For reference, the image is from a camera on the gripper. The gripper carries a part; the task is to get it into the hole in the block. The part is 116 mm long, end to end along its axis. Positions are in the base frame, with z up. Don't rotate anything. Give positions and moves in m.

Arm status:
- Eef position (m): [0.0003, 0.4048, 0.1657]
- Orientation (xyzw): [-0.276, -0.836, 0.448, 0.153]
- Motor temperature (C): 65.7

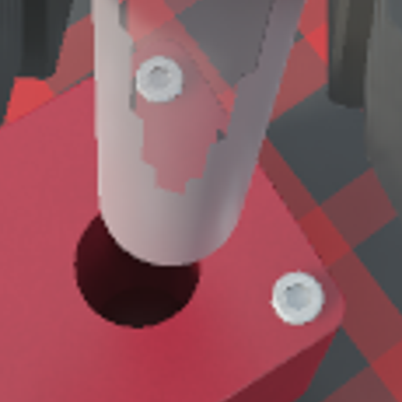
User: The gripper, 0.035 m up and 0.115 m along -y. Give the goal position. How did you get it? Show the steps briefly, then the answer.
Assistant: Now at [0.0003, 0.4048, 0.1657]
Move by [0.0000, -0.1150, 0.0350]
x: 0.0003 + 0.0000 = 0.0003
y: 0.4048 - 0.1150 = 0.2898
z: 0.1657 + 0.0350 = 0.2007
So: [0.0003, 0.2898, 0.2007]
